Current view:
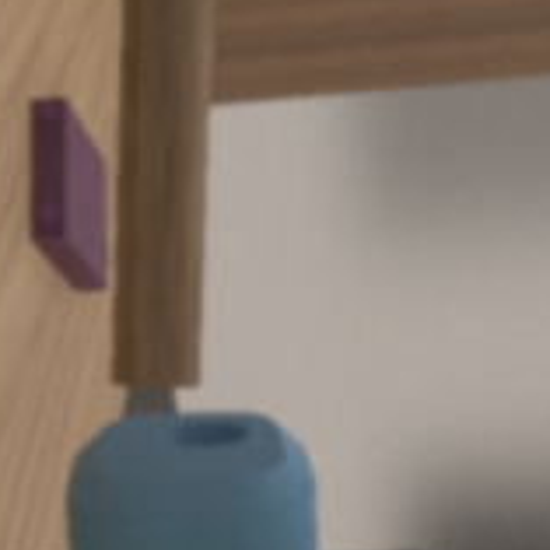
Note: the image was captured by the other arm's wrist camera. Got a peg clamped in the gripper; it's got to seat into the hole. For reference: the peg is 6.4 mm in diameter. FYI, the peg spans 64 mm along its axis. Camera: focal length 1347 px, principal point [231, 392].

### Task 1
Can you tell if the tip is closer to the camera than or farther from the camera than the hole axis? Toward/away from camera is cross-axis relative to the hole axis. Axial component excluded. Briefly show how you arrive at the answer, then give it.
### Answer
Tip at [155, 385], hole at [206, 434]
Gap along the axis ≈ 5.6 mm
Pushed straight in, it lands at [159, 460]
Its miss has a component of 23.8 px closer to the camera
Scale that way ≈ 3.83 px/mm
Offset = 23.8 / 3.83 = 6.2 mm
Answer: Closer
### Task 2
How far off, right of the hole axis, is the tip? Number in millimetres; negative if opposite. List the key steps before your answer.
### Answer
Tip at [155, 385], hole at [206, 434]
Gap along the axis ≈ 5.6 mm
Pushed straight in, it lands at [159, 460]
Its miss has a component of 48.0 px left
Scale that way ≈ 13.39 px/mm
Offset = 48.0 / 13.39 = 3.6 mm
Answer: -3.6
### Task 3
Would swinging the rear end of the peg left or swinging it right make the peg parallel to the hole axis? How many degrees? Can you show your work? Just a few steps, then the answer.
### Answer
Tip at [155, 385]
20 mm back along its center line: [164, 102]
If it were straight, that would be at [141, 99]
The difference has a component of 22.0 px right
At about 14.49 px/mm, that's 22.0 / 14.49 = 1.5 mm
Its rear end leans asin(1.5 / 20) = 4° that way, so its tip points left
Answer: 4 deg left
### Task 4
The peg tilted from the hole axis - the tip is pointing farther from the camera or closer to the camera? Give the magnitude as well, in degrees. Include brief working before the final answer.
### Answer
If it were straight, the peg would be seen about 76° from end-on
It's seen about 86° from end-on
Its rear end leans 86 - 76 = 10° farther from the camera, so its tip points closer to the camera
Answer: 10 deg closer
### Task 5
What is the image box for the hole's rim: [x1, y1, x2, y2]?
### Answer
[162, 422, 249, 446]
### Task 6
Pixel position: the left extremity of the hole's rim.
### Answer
[162, 436]
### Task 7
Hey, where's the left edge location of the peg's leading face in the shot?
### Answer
[110, 384]
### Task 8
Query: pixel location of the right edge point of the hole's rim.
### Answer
[249, 432]
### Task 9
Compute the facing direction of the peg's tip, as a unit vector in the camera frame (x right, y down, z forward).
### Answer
[-0.03, 1.00, 0.07]
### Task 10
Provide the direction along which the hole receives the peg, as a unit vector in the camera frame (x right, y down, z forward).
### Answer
[0.03, 0.97, 0.25]
